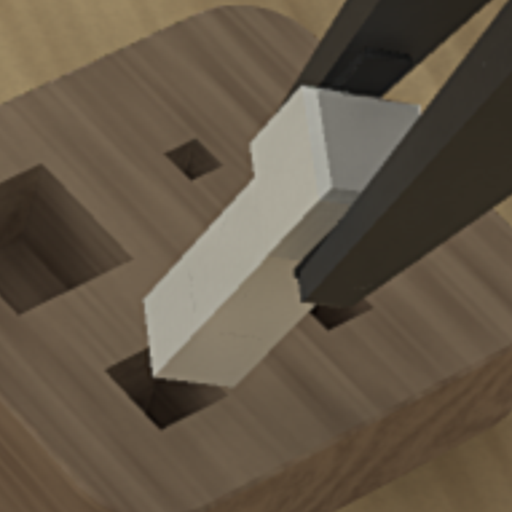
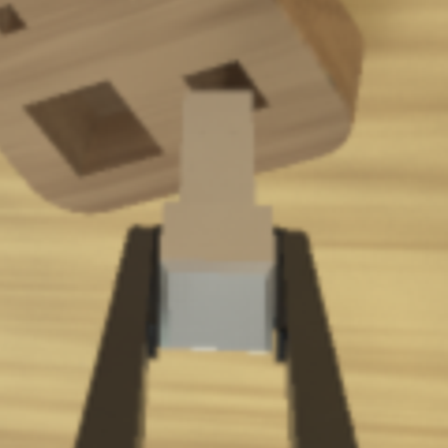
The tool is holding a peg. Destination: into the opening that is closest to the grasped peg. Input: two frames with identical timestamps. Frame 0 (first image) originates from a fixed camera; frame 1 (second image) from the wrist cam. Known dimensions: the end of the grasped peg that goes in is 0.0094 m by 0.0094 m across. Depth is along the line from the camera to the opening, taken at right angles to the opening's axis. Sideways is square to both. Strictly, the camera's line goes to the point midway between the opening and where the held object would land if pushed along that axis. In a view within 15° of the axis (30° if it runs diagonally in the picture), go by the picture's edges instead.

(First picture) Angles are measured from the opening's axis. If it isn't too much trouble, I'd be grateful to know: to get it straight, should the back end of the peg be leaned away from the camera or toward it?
Away
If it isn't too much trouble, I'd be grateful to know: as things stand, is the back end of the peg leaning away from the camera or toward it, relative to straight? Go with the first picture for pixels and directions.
Toward
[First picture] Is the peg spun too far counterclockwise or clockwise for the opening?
Clockwise
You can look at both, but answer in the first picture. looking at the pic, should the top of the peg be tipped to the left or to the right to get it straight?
left
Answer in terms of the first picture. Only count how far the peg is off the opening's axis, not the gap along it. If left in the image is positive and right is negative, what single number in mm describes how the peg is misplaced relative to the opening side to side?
-0.8 mm
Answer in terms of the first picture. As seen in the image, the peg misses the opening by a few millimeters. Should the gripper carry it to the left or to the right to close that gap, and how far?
To the left, 0.8 mm
